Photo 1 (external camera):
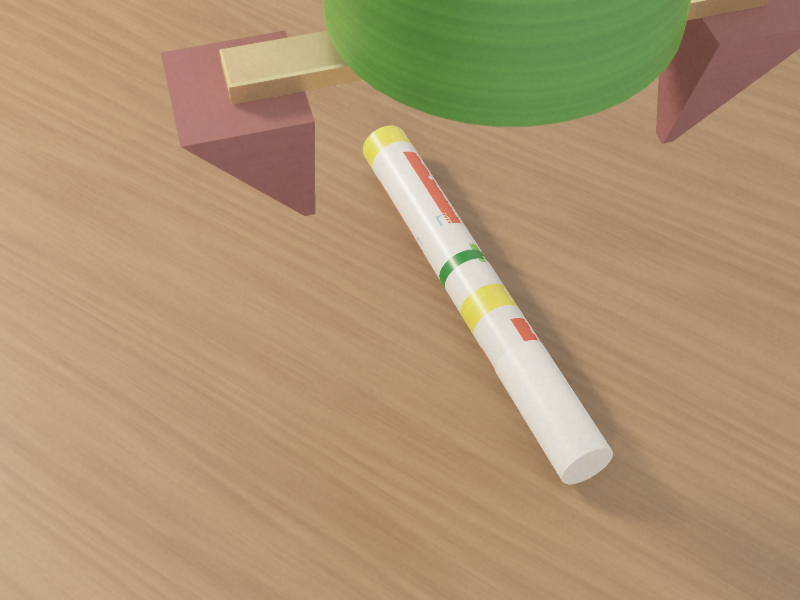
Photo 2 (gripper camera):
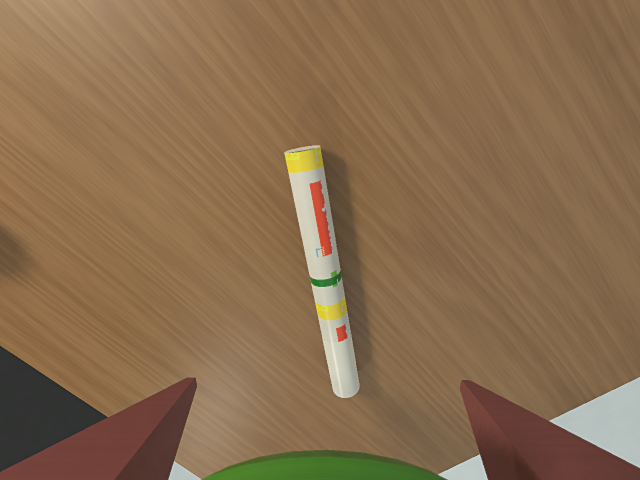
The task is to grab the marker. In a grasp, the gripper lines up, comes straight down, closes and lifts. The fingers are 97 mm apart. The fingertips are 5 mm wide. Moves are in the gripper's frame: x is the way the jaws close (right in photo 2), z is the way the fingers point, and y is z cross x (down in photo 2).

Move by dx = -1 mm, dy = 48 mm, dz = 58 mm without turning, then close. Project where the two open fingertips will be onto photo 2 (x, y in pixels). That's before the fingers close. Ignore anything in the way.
(243, 366) and (409, 368)

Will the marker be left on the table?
No
